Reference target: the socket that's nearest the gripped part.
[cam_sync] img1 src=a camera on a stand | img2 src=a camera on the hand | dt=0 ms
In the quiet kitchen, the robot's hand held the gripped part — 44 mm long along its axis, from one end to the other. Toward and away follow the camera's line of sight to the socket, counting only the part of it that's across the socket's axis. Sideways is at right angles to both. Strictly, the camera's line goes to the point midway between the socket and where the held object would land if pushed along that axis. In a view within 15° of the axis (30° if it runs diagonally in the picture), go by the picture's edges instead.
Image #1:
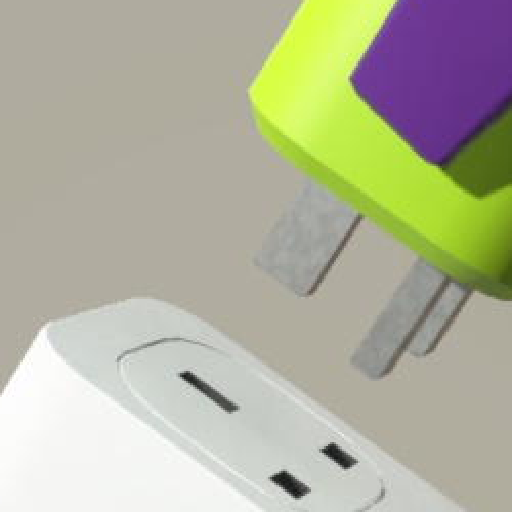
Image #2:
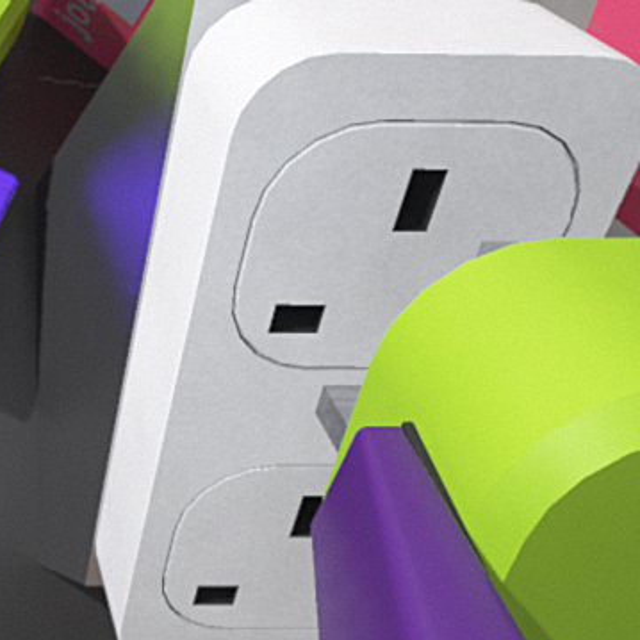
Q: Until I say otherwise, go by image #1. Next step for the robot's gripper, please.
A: It's lined up and straight, so guide it straight in.
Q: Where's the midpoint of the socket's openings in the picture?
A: [255, 425]
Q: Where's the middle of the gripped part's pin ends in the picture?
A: [329, 314]
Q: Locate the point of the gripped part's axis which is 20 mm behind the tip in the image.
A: [417, 181]
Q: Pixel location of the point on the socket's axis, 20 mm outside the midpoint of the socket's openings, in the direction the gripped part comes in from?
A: [339, 297]
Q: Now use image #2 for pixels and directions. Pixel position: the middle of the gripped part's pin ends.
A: [461, 329]
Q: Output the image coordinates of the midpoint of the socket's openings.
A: [400, 255]
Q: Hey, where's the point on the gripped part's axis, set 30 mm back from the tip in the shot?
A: [605, 503]
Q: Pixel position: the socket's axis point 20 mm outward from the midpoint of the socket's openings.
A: [472, 340]
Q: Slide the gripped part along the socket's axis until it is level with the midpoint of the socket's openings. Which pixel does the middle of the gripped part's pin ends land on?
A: [400, 256]
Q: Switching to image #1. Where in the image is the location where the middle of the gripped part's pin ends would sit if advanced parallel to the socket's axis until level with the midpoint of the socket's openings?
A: [256, 426]
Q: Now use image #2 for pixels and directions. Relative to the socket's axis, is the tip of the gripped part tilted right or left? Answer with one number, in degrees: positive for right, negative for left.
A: 0
